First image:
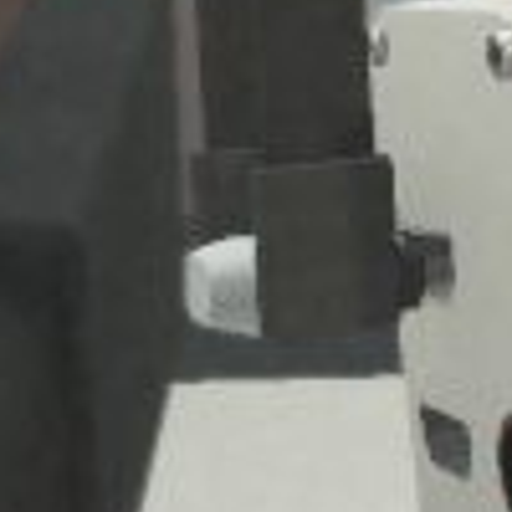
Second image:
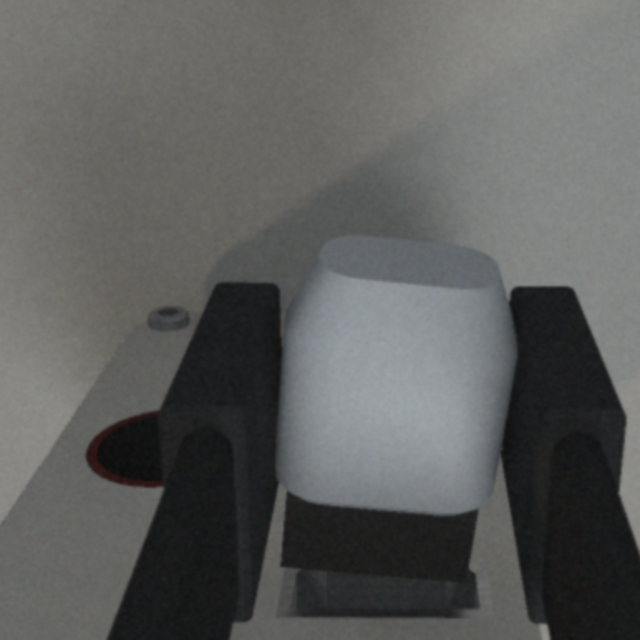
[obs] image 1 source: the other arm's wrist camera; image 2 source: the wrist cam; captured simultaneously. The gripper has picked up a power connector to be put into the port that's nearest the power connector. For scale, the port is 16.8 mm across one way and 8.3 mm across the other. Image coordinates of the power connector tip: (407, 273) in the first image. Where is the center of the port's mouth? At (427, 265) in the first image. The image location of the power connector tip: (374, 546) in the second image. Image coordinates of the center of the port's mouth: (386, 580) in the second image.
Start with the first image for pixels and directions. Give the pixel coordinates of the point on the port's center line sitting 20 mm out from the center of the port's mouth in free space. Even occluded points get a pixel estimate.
(291, 293)
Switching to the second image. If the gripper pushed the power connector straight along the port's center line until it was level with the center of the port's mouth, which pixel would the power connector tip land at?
(374, 578)
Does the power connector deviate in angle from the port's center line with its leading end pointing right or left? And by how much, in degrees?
Left, 5.4°
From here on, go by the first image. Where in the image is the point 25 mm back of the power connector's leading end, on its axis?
(228, 286)
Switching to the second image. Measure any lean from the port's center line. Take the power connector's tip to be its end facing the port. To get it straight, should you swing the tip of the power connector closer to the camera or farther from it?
closer
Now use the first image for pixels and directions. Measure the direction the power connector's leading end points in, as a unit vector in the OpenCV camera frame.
[0.94, 0.00, 0.35]
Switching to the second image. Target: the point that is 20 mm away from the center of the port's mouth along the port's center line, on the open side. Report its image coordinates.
(388, 383)
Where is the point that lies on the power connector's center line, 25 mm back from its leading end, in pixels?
(404, 306)
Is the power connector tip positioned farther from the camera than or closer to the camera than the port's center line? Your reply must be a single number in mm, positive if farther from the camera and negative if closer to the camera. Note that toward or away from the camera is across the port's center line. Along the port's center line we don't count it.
0.3
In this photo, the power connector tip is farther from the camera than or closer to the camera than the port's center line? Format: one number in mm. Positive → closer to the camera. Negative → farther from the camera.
-0.3
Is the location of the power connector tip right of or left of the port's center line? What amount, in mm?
Left, 1.1 mm
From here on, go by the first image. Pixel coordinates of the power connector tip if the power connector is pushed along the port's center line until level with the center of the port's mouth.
(430, 268)
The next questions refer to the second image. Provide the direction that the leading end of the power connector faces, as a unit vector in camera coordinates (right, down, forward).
[-0.11, 0.92, 0.38]
